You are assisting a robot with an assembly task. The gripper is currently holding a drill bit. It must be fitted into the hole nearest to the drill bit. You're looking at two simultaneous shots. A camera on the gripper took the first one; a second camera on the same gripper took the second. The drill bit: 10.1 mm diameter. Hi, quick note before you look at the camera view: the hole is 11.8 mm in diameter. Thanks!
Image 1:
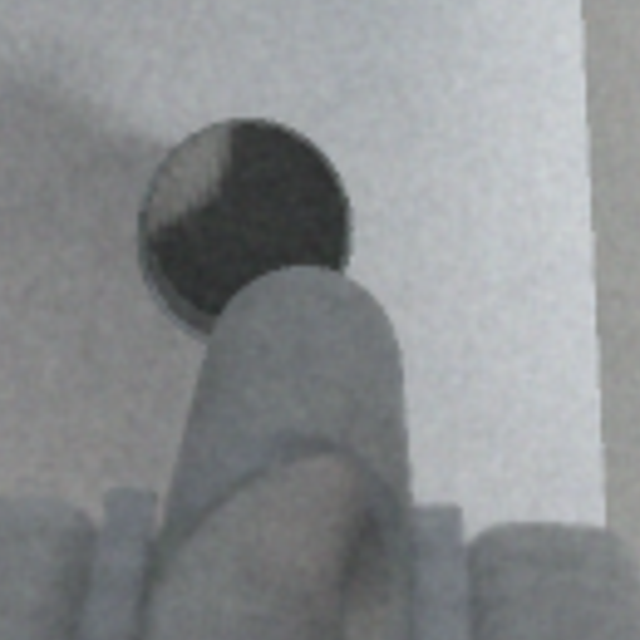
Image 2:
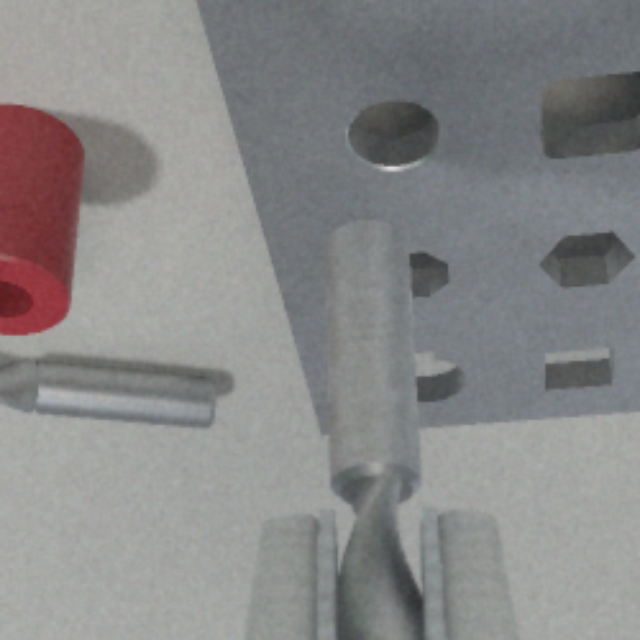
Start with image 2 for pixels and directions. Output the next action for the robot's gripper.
Shift the drill bit 4 mm to the right and 3 mm further from the camera. Then guide it straight in.
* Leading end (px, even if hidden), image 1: (302, 370)
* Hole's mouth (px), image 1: (245, 233)
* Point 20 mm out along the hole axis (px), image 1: (230, 310)
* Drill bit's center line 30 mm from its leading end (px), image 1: (286, 553)
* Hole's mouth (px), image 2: (394, 136)
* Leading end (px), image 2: (367, 240)
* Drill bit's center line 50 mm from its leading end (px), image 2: (380, 628)
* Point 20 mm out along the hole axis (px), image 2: (398, 262)
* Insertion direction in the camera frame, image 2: [-0.02, -0.90, 0.43]
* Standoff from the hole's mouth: 19 mm
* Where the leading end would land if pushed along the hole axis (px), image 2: (364, 121)
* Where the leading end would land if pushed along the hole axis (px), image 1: (307, 289)

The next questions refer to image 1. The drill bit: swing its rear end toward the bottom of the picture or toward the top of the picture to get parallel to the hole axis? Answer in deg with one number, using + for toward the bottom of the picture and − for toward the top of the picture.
1
